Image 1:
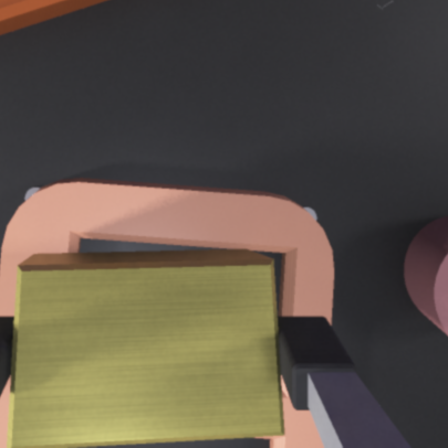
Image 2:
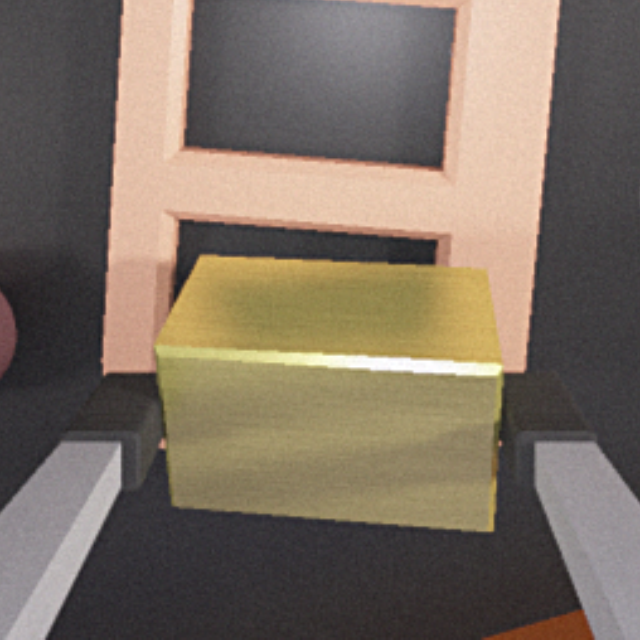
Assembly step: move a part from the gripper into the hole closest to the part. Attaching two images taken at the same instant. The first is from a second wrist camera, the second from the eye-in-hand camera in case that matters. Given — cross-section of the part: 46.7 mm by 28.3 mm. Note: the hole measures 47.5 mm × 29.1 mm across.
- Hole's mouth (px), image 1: (178, 314)
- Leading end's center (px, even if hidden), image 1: (142, 321)
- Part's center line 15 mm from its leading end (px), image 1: (146, 339)
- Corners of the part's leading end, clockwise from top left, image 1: (38, 257), (241, 252), (248, 386), (32, 396)
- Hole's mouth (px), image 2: (299, 313)
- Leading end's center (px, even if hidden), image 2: (343, 331)
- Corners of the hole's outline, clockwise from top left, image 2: (170, 221), (439, 244), (426, 404), (160, 381)
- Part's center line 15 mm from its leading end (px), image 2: (332, 402)
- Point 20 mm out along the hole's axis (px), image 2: (285, 378)
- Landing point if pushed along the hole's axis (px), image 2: (343, 317)
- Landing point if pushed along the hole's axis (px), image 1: (142, 311)

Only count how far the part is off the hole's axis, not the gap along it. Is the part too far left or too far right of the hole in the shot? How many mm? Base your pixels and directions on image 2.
Right, 8.0 mm

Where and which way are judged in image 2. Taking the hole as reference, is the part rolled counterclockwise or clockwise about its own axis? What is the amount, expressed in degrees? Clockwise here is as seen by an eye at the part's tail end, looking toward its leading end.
4 deg counterclockwise

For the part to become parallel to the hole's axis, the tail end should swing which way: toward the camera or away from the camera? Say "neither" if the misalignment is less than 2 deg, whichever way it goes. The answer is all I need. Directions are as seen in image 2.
Toward

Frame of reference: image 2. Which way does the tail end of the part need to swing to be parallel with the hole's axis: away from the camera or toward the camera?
Toward

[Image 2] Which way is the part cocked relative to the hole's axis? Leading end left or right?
Right

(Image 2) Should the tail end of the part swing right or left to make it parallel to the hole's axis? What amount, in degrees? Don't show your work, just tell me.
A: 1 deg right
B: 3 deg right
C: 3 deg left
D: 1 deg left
B

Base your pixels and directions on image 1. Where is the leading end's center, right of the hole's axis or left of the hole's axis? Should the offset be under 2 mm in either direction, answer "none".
Left
